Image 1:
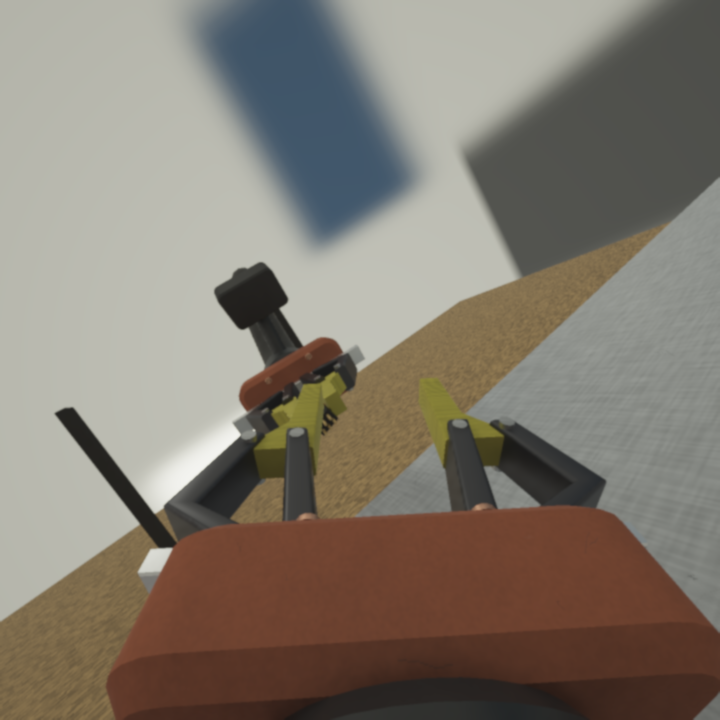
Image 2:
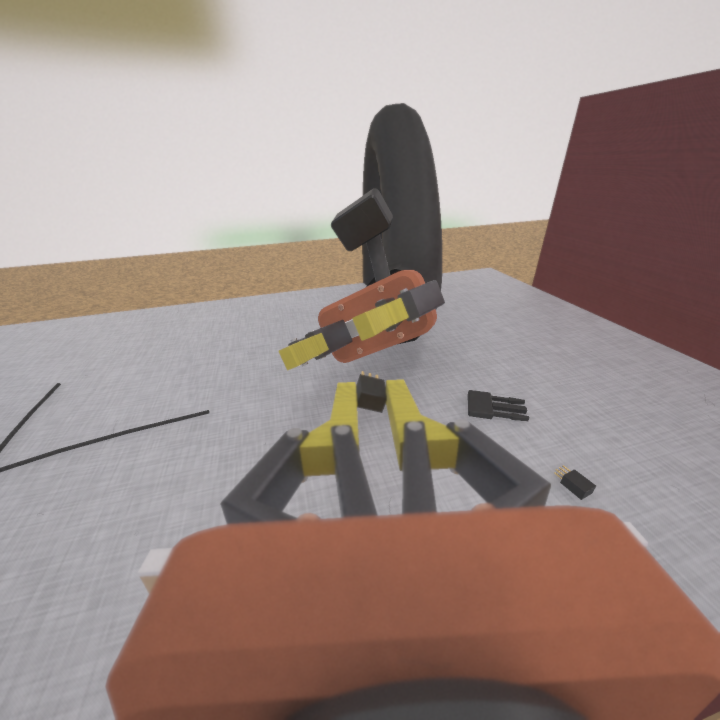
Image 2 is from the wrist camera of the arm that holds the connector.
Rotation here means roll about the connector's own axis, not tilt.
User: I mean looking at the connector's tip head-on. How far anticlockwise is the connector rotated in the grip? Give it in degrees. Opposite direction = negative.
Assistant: 18.4
